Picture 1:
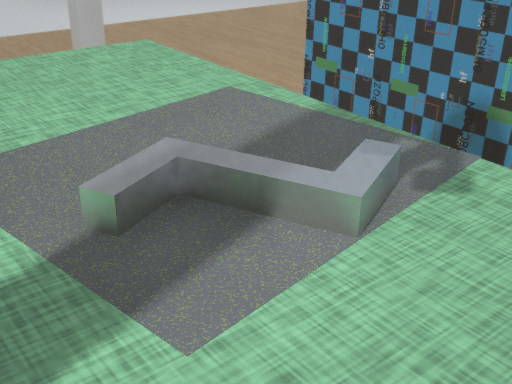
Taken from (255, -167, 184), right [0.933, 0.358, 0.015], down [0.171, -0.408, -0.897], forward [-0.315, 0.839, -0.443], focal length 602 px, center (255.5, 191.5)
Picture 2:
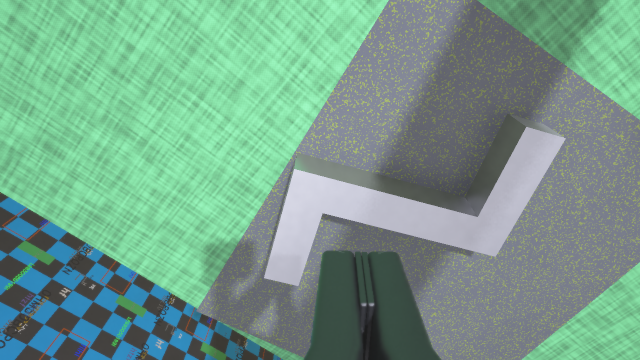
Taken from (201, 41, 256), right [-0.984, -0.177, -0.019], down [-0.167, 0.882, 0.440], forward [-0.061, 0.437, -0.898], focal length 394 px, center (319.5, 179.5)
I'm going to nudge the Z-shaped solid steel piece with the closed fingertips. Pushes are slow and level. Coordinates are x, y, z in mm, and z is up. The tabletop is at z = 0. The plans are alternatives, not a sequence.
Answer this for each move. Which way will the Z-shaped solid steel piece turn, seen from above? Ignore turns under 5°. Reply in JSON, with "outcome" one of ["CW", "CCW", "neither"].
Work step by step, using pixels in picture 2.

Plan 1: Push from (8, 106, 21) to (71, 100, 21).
Center of mass: (396, 204)
Path: (606, 157) to (516, 131)
Looking along the push, its line passes 73 mm right of the center of mass.
Pushing on the right turns it counterclockwise.
Answer: {"outcome": "CCW"}

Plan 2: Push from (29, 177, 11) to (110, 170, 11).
Center of mass: (396, 204)
Path: (522, 235) to (419, 208)
The line of the push goes through the center of mass.
That leaves almost no lever to turn it.
Answer: {"outcome": "neither"}
